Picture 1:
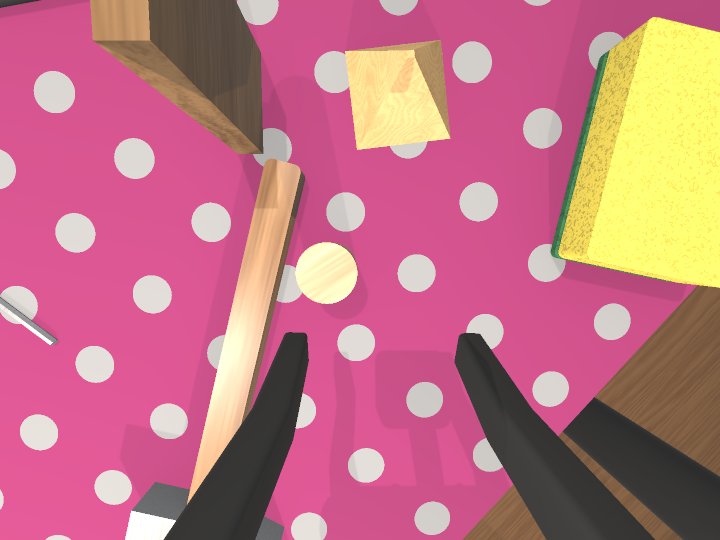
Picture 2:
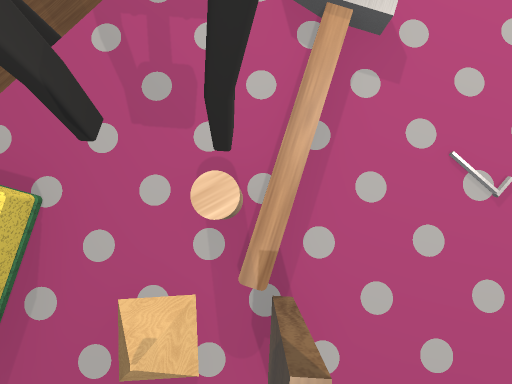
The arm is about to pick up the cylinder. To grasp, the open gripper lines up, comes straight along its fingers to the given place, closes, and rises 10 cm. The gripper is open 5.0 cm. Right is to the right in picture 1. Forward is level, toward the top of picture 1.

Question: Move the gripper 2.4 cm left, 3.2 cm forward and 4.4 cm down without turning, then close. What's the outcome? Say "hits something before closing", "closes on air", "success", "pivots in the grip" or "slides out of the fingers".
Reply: success
